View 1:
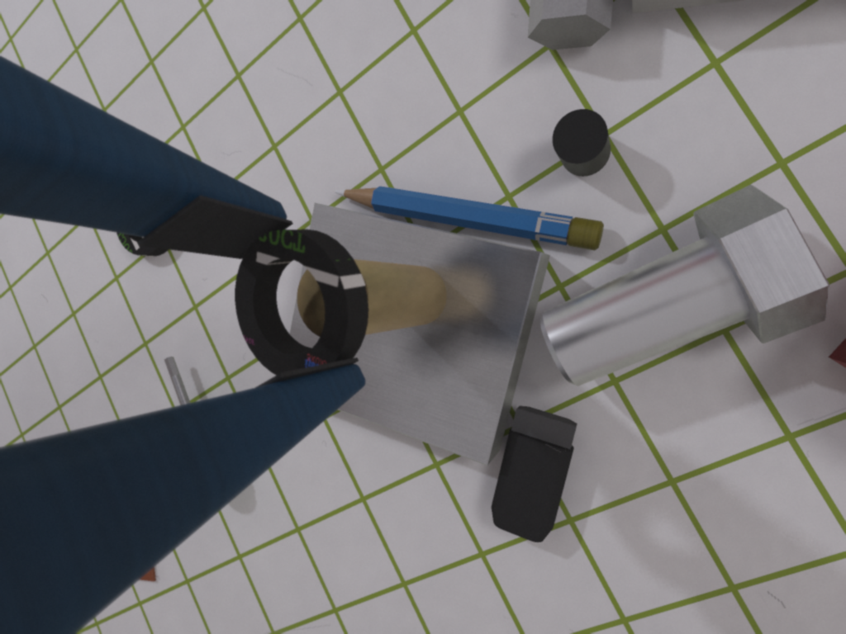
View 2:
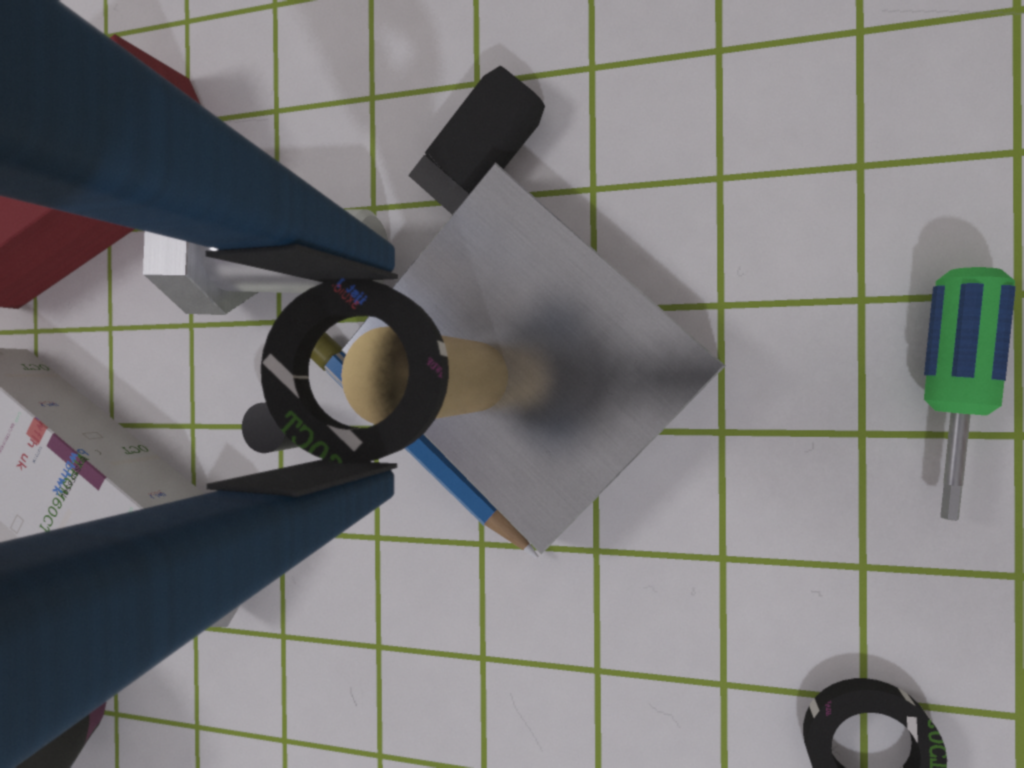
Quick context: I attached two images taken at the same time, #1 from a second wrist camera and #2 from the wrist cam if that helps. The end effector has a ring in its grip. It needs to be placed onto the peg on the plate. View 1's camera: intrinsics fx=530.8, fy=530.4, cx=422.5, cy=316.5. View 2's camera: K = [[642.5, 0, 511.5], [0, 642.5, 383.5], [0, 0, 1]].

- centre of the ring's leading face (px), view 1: [310, 302]
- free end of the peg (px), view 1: [331, 298]
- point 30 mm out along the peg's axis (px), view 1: [261, 301]
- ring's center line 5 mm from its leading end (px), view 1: [296, 305]
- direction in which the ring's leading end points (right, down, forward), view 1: [0.51, -0.15, 0.85]
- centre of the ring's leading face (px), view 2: [362, 371]
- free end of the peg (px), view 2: [386, 376]
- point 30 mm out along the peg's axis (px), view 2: [313, 376]
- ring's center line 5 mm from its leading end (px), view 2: [355, 371]
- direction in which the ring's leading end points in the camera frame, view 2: [0.08, 0.01, 1.00]
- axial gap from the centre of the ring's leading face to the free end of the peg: 11.2 mm
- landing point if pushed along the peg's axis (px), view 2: [386, 372]
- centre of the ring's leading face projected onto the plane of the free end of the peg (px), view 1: [333, 301]
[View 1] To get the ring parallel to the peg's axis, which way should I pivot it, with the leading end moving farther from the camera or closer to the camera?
farther
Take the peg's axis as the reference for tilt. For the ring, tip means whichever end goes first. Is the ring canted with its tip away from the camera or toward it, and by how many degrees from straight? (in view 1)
Tip toward the camera, 9°
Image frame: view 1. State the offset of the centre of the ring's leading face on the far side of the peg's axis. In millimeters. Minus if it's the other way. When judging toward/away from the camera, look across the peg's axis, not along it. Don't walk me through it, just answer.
-0.4
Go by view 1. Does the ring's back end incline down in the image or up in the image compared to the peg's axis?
down
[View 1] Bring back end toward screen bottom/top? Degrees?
Toward screen top, 6°
